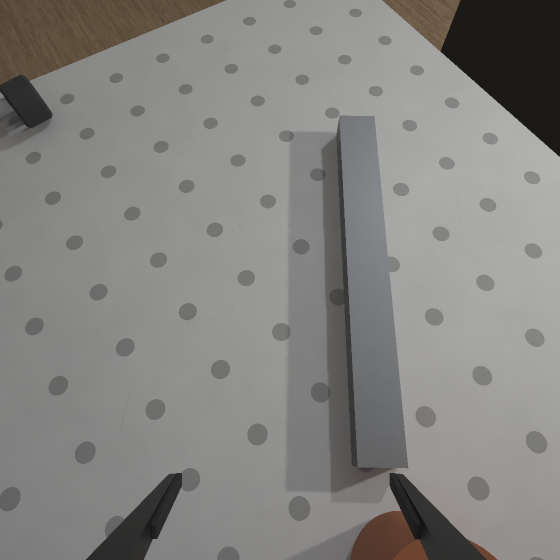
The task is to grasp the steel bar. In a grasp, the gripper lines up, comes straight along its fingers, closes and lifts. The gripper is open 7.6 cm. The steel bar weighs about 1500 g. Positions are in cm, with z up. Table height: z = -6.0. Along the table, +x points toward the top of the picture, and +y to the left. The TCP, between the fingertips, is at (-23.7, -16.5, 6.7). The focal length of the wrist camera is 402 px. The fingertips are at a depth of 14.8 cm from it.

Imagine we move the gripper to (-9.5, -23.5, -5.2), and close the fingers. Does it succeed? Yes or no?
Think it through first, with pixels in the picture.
Open fingertips: (325, 265) and (424, 265)
Their height above the table: 0.8 cm
Way in: clear.
The fingers overlap it by 1.8 cm from their tips.
Width at the pads: 3.0 cm
Once gripped, the pads press on it head-on.
Weight: about 1500 g
Center of mass: (364, 266)
The pads can hold that.
Answer: Yes

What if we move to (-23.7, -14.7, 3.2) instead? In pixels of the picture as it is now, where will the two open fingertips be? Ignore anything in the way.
(161, 473) and (330, 473)

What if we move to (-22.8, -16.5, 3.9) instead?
(198, 453) and (372, 453)

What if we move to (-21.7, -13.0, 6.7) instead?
(96, 422) and (292, 422)

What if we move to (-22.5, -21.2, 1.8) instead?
(302, 444) and (458, 444)
